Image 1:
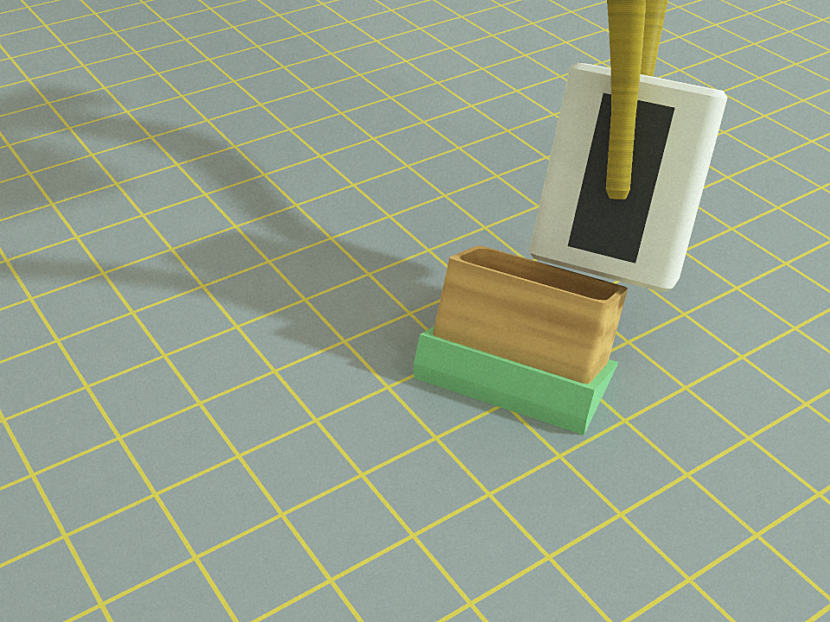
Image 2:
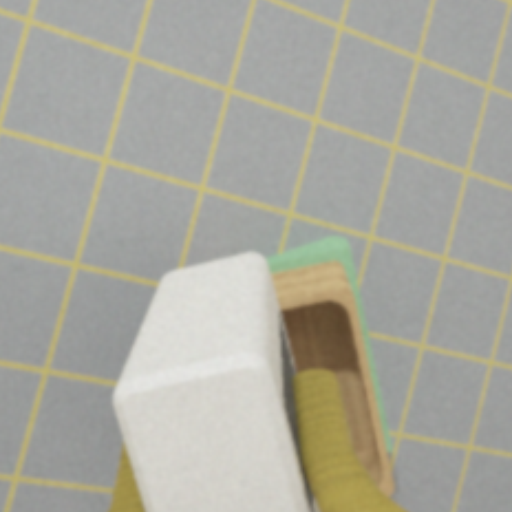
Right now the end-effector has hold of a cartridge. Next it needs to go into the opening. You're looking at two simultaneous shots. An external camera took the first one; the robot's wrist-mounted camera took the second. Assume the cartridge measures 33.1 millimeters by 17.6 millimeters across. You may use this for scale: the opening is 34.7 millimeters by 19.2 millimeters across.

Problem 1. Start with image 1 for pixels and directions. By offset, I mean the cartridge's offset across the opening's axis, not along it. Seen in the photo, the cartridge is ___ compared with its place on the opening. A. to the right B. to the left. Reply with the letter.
A
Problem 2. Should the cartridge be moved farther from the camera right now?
No
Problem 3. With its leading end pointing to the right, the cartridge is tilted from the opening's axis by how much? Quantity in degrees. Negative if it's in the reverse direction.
1
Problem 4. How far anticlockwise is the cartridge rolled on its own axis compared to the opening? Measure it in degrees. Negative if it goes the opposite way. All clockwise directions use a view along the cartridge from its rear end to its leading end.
2
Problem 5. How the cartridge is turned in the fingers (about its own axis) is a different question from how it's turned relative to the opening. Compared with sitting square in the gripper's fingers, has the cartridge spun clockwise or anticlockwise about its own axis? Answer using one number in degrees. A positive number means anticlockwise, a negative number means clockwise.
-2
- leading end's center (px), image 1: (603, 269)
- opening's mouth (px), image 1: (539, 272)
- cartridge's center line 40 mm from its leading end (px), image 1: (645, 95)
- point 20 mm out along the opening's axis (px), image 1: (560, 186)
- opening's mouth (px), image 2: (310, 405)
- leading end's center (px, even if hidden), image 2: (236, 355)
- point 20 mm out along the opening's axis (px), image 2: (317, 465)
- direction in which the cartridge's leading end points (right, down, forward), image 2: [0.04, -0.18, 0.98]
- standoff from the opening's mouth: 3 mm
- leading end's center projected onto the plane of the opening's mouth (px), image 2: (237, 350)
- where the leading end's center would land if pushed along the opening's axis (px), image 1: (600, 280)
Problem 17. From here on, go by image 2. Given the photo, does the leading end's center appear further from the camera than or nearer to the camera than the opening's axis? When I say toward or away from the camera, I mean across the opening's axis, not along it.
nearer
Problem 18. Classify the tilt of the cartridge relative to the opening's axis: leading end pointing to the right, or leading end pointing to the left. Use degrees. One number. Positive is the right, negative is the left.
0
